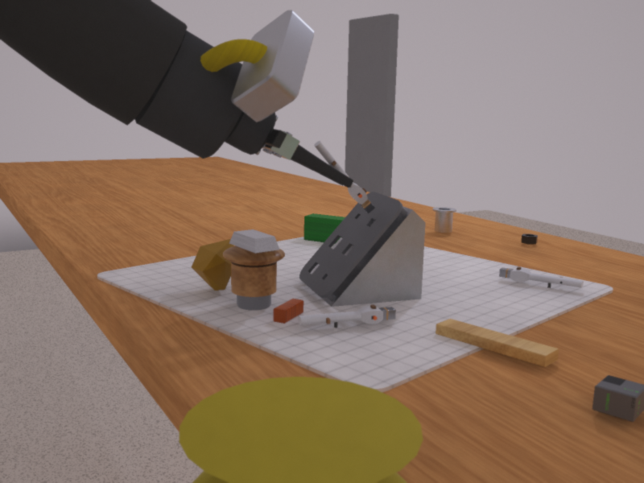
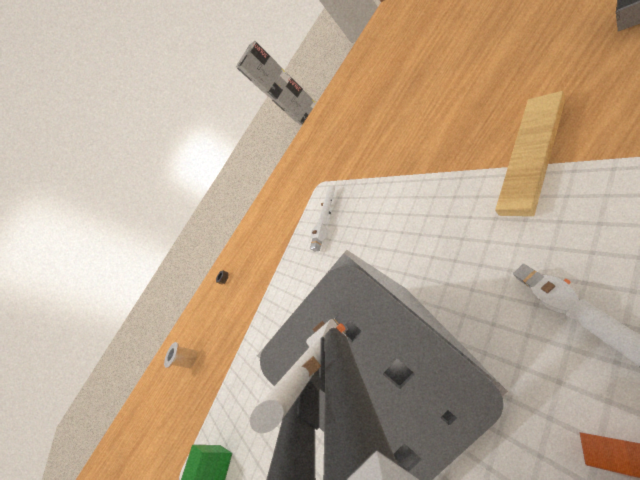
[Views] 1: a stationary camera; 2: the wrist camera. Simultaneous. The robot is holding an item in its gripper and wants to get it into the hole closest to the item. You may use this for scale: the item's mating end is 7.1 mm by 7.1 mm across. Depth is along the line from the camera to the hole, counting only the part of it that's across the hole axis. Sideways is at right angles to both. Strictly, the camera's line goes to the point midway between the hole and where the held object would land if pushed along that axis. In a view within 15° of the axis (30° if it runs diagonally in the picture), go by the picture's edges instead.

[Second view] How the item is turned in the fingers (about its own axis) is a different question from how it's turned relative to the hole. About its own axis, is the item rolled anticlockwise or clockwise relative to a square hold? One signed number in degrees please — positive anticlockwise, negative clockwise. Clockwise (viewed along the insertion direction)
-7.6
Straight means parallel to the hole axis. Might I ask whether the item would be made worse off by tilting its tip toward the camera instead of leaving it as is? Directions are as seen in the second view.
No
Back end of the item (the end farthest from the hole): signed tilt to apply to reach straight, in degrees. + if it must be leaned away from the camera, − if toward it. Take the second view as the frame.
2.8°
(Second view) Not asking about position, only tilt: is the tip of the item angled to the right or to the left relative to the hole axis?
Right
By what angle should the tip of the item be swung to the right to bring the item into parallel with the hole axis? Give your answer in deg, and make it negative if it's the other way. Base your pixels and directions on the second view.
-6.5
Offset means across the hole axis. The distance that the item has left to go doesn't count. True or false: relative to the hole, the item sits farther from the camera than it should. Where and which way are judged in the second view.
False
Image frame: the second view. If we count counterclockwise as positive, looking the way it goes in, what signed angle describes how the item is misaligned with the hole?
-7.6°
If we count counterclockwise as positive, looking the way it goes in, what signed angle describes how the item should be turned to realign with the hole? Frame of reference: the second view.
7.6°
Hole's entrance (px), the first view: [370, 222]
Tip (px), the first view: [370, 209]
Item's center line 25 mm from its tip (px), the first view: [351, 186]
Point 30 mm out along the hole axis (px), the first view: [345, 198]
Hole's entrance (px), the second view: [350, 332]
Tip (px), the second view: [337, 326]
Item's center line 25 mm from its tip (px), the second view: [321, 346]
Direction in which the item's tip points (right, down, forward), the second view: [0.27, 0.01, 0.96]
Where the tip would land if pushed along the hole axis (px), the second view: [339, 321]
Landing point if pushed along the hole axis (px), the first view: [376, 215]
